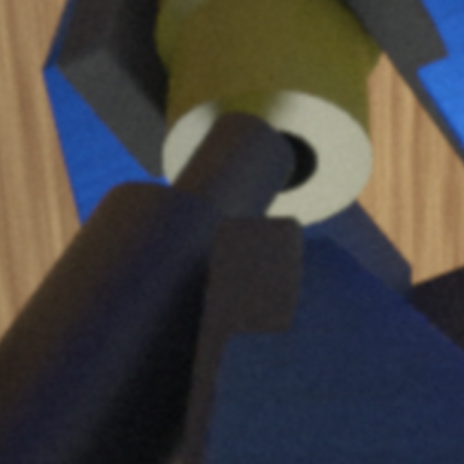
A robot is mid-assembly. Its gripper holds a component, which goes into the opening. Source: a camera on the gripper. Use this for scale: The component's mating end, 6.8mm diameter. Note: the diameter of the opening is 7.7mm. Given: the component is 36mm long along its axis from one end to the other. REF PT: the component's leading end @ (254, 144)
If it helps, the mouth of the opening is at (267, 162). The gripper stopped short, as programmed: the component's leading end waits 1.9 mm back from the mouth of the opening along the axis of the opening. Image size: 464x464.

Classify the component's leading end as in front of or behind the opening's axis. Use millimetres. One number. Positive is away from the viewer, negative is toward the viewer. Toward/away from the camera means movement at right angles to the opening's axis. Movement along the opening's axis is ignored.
-4
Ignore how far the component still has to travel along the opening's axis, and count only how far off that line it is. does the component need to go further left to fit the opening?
no
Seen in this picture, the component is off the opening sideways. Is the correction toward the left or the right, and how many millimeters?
Toward the right, 1 mm
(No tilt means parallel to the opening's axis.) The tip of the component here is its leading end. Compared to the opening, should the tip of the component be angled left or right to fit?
Left.
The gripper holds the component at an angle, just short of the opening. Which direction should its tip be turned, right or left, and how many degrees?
Left, 25.8 degrees
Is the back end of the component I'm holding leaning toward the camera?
No.
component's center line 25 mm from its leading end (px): (61, 443)
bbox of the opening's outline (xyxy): [216, 127, 318, 195]
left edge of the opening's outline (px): (216, 161)
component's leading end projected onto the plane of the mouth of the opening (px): (255, 123)
